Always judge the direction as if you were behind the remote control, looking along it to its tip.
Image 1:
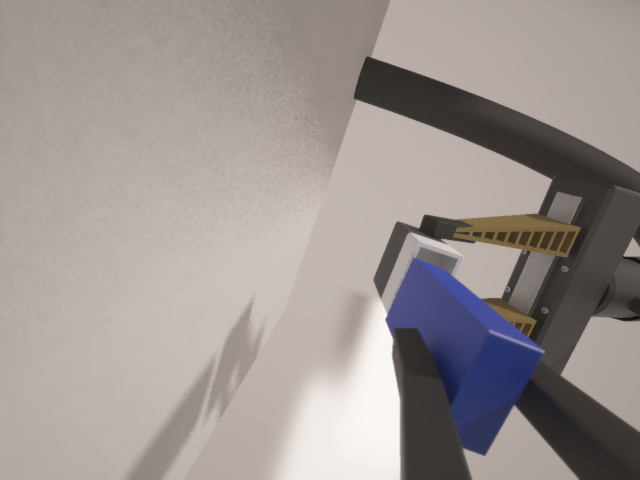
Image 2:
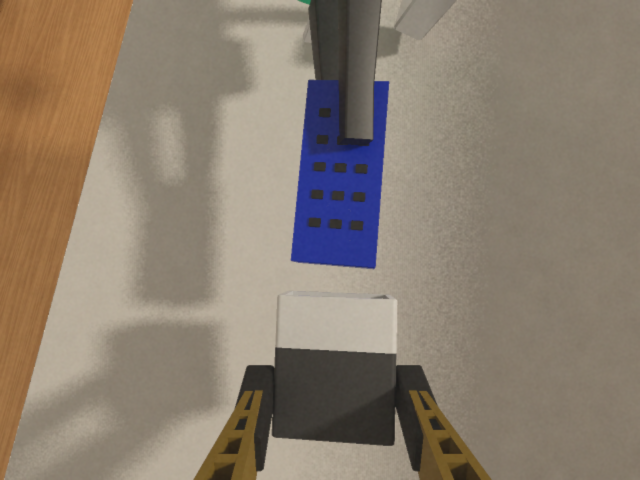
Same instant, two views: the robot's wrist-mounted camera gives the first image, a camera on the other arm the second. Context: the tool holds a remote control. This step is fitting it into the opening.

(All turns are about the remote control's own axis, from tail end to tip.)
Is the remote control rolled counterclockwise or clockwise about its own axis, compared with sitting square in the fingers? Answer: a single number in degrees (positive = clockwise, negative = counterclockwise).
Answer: +21
